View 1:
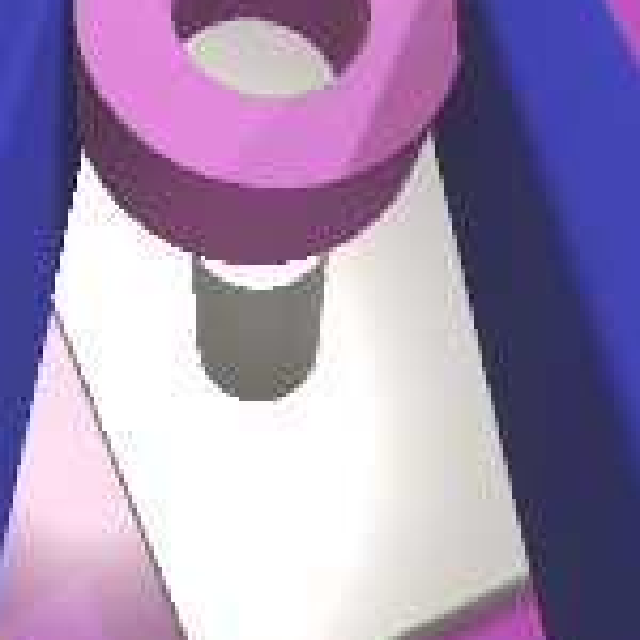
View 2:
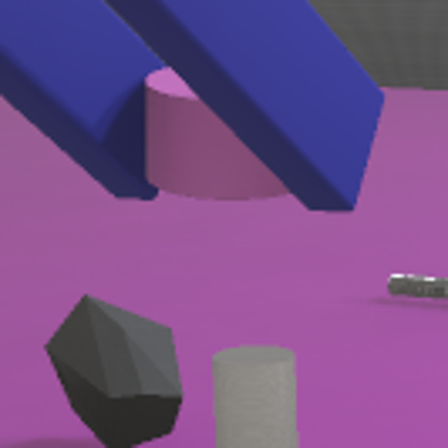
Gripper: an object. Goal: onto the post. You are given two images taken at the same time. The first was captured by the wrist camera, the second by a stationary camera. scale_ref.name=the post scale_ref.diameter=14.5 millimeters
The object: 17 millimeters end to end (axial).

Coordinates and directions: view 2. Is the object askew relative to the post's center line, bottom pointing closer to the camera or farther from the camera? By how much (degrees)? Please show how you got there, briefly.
If it were straight, the object would be seen about 80° from end-on
It's seen about 74° from end-on
Its top leans 80 - 74 = 6° closer to the camera, so its bottom points farther from the camera
=> 6° farther

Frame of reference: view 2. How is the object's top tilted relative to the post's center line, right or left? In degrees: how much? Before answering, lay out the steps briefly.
Bottom at (231, 177)
10 mm back along its center line: (231, 119)
If it were straight, that would be at (229, 118)
The difference has a component of 2.6 px right
At about 5.96 px/mm, that's 2.6 / 5.96 = 0.4 mm
Its top leans asin(0.4 / 10) = 2° that way, so its bottom points left
=> 2° right

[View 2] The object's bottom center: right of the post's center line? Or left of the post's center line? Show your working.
Bottom at (231, 177), post at (253, 355)
Gap along the axis ≈ 32.2 mm
Pushed straight on, it lands at (238, 360)
Its miss has a component of 15.2 px left
Scale that way ≈ 5.74 px/mm
Offset = 15.2 / 5.74 = 2.6 mm
=> left

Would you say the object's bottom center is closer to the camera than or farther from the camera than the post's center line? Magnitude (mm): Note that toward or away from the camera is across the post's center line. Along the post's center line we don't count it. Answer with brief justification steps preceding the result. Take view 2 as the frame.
View 2: bottom at (231, 177), post at (253, 355)
View 1: bottom at (250, 99), post at (259, 219)
Let g be the gap along the axis, d the offset away from view 2's camera, and s the offset to the right in view 2
s ≈ -2.6 mm
In view 2 it looks 30.5 mm out along the axis: 0.97 g + 0.25 d = 30.5
In view 1 it looks 9.8 mm out along the axis: 0.41 g + 0.78 d + 0.47 s = 9.8
Solving: g = 32.2 mm, d = -2.8 mm
=> 2.8 mm closer

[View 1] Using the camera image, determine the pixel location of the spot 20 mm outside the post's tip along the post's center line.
(260, 127)

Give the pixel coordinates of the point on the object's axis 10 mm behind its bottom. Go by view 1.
(261, 45)

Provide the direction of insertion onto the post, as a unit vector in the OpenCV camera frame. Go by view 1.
[0.01, 0.55, 0.83]

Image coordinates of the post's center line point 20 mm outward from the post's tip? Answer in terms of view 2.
(249, 243)

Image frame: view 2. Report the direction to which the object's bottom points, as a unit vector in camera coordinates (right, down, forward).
[0.01, 0.91, 0.40]

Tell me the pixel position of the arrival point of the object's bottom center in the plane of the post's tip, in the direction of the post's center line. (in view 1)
(250, 254)
